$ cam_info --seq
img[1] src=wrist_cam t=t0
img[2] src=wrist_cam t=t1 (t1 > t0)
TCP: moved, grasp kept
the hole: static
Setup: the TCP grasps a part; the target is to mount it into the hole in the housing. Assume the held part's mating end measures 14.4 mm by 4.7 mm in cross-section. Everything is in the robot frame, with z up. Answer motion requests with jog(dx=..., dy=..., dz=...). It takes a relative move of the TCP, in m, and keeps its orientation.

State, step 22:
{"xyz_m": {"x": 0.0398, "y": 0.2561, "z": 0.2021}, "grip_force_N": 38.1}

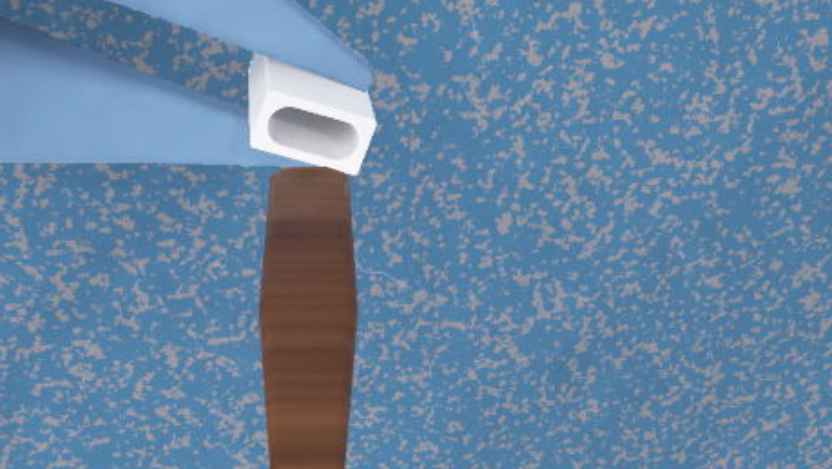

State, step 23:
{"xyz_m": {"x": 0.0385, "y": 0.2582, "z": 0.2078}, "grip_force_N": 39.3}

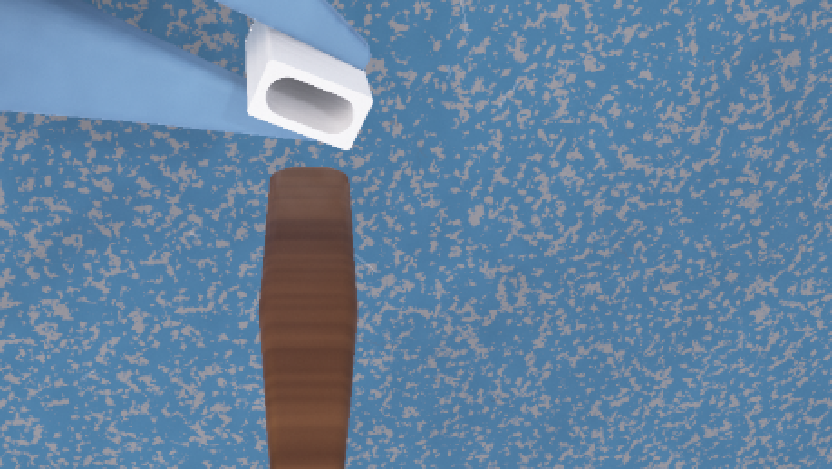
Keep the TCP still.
jog(dx=0.0000, dy=0.0000, dz=0.0000)
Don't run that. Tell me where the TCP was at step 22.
{"x": 0.0398, "y": 0.2561, "z": 0.2021}
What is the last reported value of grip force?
39.3 N
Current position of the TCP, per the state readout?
{"x": 0.0385, "y": 0.2582, "z": 0.2078}
